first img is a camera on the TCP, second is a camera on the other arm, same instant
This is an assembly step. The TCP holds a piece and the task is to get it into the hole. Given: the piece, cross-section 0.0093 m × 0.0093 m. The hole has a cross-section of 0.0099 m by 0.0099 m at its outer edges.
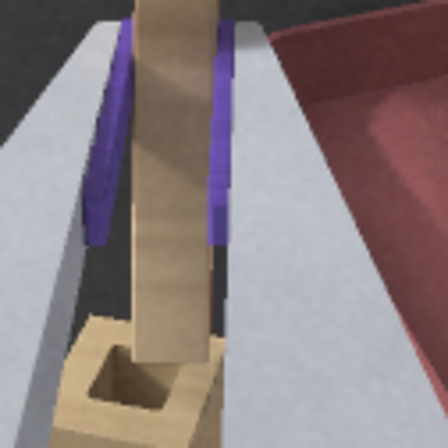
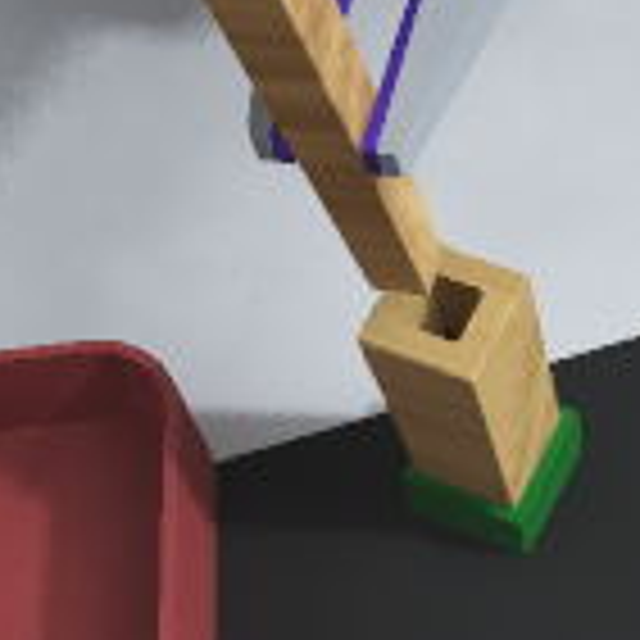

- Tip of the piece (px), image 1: (172, 343)
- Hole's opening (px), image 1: (136, 376)
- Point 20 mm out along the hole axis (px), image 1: (133, 238)
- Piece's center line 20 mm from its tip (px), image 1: (174, 191)
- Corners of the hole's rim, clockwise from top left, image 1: (112, 343), (185, 356), (161, 412), (84, 397)
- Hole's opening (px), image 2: (442, 306)
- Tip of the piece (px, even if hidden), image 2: (407, 265)
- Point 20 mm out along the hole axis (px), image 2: (417, 232)
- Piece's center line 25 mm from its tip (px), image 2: (362, 177)
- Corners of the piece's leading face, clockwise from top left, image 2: (387, 238), (439, 244), (427, 293), (374, 287)
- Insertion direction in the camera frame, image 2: [0.07, 0.39, 0.92]
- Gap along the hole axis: 6.8 mm
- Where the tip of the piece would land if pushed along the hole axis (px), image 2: (416, 289)
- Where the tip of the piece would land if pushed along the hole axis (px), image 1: (172, 389)
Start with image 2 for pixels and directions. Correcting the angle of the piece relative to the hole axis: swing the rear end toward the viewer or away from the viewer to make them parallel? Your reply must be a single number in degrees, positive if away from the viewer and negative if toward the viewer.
+4
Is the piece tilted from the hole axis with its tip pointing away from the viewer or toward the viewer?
Away
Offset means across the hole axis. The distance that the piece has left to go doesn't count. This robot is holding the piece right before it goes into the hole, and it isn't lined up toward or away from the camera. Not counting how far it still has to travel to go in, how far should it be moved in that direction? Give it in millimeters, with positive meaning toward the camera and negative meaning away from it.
+4.3 mm
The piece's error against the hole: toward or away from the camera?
Away
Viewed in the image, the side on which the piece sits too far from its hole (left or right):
Left
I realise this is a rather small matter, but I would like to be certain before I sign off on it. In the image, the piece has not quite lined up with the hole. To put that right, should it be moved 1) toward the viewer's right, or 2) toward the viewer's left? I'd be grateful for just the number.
1
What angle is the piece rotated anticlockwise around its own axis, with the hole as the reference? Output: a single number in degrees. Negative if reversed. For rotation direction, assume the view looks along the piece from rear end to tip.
+13
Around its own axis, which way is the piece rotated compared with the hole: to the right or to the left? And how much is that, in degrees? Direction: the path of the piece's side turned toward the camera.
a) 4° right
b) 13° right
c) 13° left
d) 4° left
b
